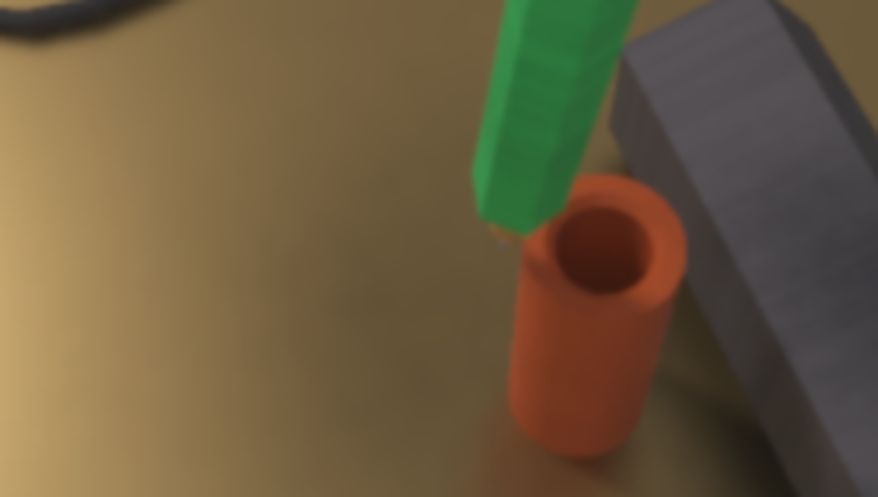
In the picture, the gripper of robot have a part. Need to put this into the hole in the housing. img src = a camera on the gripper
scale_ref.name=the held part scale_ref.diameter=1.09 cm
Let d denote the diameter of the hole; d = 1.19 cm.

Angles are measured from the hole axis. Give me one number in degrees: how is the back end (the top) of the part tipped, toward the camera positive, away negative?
+8°
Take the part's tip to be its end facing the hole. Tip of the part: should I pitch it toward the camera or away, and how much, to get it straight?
Toward, 8°
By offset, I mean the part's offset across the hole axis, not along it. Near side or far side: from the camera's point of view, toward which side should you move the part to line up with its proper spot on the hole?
Far side
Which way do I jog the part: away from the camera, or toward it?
away
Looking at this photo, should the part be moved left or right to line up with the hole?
It should be moved right.
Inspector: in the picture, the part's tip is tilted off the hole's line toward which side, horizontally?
Left
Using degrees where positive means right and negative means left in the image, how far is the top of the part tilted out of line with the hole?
4°
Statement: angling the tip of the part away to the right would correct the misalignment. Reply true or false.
true
